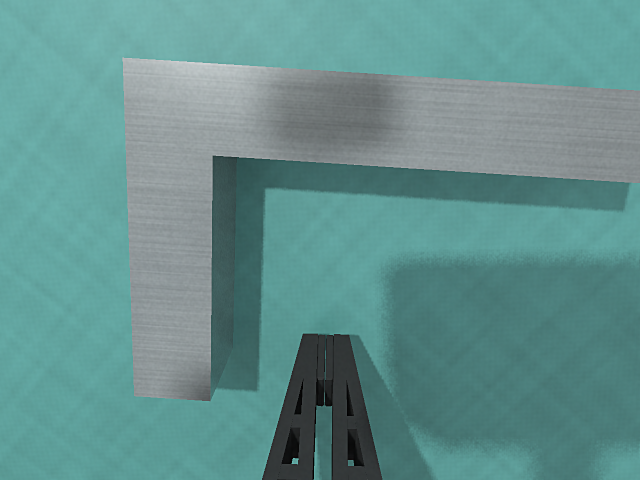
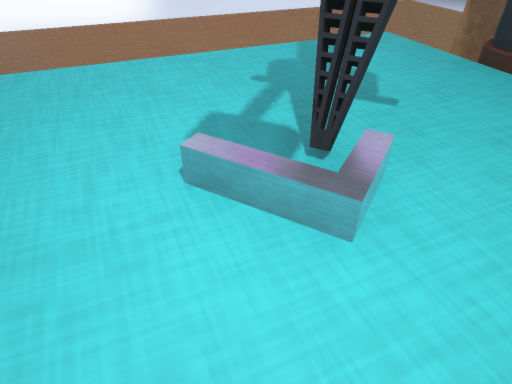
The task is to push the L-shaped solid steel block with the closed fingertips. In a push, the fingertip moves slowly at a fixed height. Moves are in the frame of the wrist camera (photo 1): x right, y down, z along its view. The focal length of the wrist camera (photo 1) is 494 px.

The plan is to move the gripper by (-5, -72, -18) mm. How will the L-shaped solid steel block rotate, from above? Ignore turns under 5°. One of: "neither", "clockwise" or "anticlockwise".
neither

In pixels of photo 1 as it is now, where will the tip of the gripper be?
(307, 79)

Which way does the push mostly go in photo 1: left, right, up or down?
up

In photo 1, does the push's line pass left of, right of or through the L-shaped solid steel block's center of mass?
Through it
